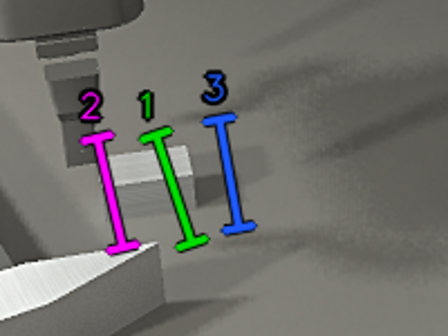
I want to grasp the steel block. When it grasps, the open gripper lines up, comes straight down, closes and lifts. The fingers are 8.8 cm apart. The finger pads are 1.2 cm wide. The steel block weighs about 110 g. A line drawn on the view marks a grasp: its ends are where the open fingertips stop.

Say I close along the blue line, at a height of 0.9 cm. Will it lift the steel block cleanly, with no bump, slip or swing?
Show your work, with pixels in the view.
Open fingertips: [219, 119] and [238, 228]
Way in: clear.
Between the pads: nothing. They close 0.9 cm to the side of it.
Answer: No
